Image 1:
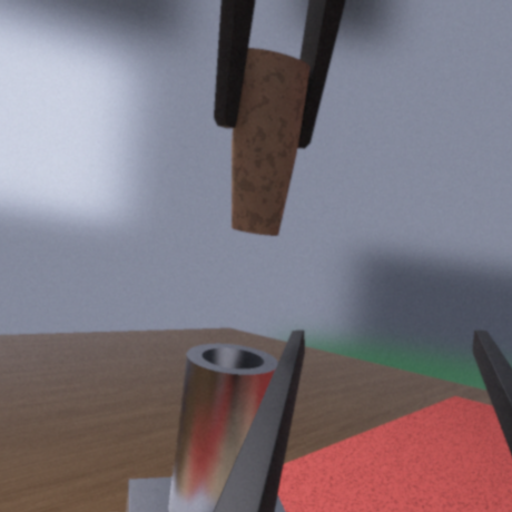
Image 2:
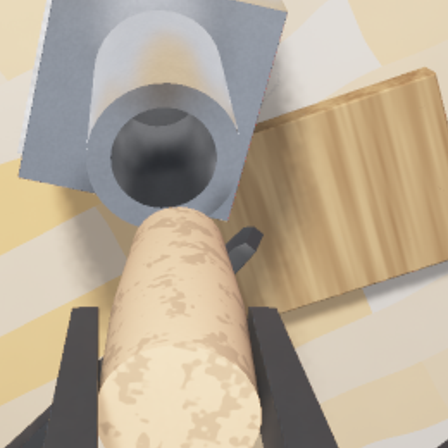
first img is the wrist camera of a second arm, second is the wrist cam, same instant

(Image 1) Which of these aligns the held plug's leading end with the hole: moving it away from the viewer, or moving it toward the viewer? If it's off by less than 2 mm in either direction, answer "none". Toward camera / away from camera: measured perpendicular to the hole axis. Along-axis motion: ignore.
none
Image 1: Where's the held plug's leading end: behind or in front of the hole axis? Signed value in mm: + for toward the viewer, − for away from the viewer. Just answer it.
-1
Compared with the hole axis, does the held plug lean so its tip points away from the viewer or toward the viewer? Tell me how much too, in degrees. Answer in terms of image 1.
1.2° away
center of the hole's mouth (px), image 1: (233,357)
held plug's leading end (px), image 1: (255,231)
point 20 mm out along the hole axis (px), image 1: (242,294)
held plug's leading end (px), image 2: (178,249)
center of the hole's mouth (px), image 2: (163,158)
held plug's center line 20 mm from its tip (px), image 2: (177,313)
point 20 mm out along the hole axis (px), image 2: (166,202)
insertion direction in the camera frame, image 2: [0.02, -0.47, 0.88]
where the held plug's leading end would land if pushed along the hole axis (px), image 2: (170,157)
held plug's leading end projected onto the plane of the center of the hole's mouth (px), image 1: (237,357)
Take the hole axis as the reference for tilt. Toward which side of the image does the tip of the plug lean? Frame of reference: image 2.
Right
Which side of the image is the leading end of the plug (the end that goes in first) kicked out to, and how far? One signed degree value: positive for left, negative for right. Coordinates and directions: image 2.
-2.0°
